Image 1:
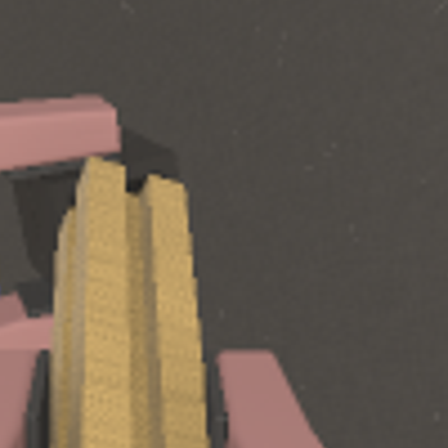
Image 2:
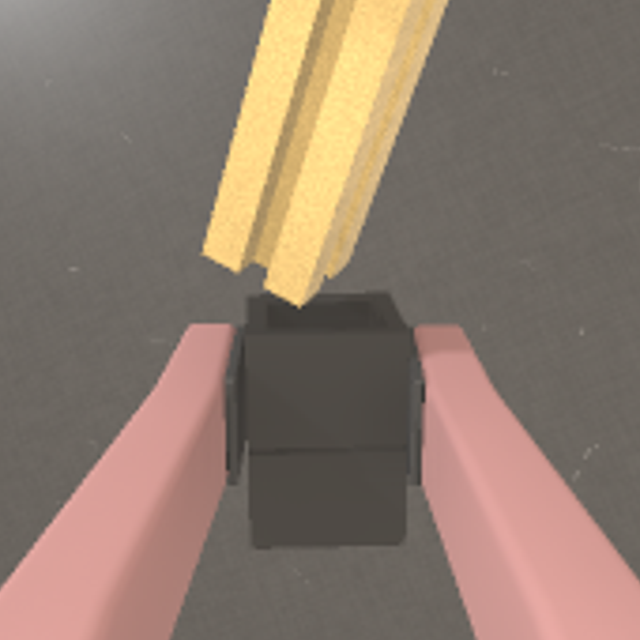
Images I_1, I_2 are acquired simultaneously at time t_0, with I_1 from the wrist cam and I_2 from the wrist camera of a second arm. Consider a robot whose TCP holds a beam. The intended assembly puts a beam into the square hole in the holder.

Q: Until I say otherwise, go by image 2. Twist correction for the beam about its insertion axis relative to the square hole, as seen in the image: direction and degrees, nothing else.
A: counterclockwise 27°
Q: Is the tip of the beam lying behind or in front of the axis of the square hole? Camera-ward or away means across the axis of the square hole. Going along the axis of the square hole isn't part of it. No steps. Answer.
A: In front
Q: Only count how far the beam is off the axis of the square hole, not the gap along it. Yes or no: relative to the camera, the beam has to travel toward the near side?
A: No
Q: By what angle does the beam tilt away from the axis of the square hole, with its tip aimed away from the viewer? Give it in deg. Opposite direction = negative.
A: +21
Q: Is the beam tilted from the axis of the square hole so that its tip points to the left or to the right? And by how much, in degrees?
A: 17 degrees left
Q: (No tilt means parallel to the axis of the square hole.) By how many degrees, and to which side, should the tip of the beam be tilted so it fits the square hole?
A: 17° to the right
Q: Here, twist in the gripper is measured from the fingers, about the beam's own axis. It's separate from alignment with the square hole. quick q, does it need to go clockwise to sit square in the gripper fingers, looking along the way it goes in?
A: no
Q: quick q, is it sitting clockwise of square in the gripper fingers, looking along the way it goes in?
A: yes
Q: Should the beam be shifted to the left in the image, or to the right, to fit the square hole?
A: It should be shifted to the right.
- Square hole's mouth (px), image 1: (124, 231)
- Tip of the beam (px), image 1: (120, 210)
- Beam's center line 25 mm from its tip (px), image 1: (121, 284)
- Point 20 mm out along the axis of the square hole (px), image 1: (157, 255)
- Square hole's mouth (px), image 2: (322, 312)
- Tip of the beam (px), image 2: (277, 258)
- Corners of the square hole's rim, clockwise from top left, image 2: (267, 299), (371, 297), (383, 326), (268, 328)
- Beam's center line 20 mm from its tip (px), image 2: (309, 161)
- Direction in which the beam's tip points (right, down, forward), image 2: [-0.28, 0.78, 0.56]
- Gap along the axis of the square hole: 11 mm
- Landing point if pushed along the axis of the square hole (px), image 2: (278, 318)
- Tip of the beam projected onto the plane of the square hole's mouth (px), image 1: (102, 199)
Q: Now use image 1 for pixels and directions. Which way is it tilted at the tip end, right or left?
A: right
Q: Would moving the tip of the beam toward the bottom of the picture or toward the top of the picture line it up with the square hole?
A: Down
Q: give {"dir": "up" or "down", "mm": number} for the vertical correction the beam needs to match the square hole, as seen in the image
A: {"dir": "down", "mm": 7}
